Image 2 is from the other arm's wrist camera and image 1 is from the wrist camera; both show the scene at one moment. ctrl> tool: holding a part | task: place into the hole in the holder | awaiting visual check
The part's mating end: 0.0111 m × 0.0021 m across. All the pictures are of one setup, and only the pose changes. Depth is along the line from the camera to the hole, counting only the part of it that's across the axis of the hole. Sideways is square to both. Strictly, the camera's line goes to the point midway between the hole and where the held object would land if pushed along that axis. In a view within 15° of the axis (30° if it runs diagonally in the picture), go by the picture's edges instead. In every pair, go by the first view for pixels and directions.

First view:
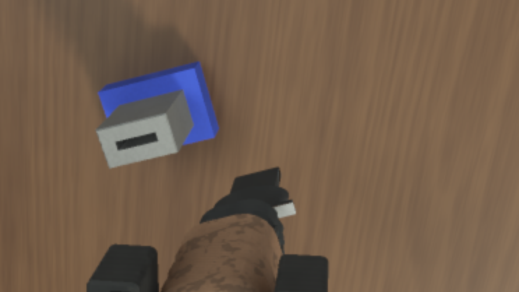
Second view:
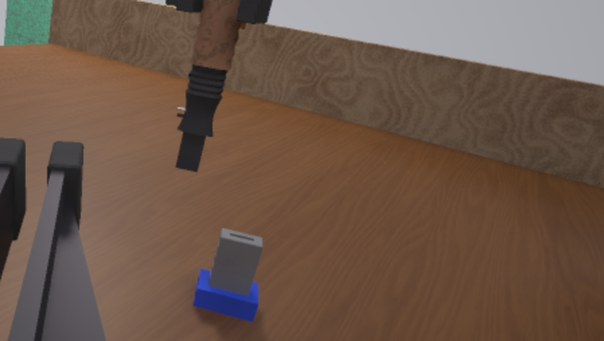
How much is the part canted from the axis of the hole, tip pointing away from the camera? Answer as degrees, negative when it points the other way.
0
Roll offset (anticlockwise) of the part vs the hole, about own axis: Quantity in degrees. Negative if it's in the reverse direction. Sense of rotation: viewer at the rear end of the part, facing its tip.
1
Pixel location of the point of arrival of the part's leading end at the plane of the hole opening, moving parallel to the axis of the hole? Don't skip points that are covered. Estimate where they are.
(266, 146)
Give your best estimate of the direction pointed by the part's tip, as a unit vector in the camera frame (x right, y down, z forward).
[0.05, -0.48, 0.88]
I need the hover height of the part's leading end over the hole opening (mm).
24.5 mm

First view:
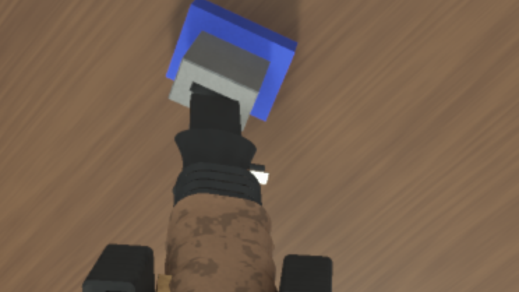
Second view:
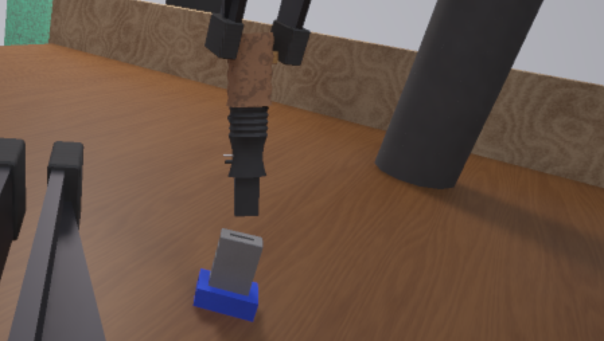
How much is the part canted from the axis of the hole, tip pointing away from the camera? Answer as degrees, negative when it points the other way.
-5
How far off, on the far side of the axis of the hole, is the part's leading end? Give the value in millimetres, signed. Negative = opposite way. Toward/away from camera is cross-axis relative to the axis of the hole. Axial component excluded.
-3.8
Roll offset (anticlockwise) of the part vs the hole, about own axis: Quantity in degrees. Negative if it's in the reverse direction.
10
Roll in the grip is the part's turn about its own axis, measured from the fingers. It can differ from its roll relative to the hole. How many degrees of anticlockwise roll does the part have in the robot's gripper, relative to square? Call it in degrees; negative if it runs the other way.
-11
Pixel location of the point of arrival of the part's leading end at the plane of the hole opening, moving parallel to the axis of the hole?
(223, 84)
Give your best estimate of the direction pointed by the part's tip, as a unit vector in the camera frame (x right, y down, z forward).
[-0.08, -0.68, 0.73]
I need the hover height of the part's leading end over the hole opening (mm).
12.9 mm

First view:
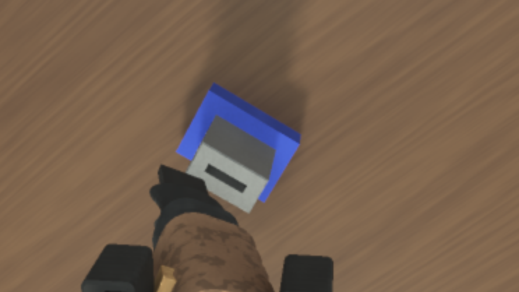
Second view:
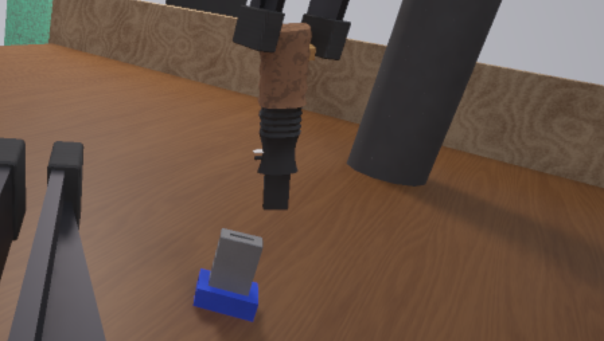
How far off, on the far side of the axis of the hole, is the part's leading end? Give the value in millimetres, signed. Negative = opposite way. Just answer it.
-2.4
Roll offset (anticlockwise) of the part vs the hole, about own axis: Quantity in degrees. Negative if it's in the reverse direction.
6
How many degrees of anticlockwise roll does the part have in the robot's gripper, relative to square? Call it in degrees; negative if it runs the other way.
-22
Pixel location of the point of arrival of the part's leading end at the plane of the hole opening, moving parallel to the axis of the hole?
(192, 152)
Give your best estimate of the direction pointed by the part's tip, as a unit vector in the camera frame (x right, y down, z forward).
[-0.19, -0.47, 0.86]
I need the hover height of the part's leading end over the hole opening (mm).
18.7 mm
